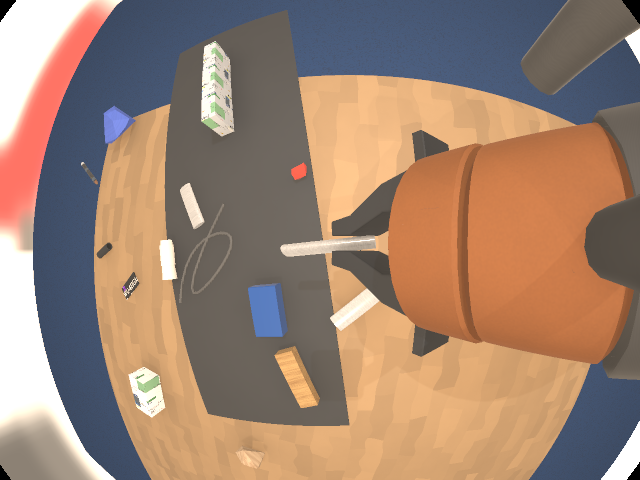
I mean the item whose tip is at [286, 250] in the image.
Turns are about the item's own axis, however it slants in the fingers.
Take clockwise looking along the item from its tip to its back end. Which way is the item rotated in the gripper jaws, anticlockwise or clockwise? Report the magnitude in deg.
Anticlockwise, 12°
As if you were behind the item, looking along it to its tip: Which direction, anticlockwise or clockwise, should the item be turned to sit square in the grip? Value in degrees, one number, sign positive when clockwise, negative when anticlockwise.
-12
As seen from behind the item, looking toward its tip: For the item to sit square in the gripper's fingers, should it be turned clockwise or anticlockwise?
Anticlockwise
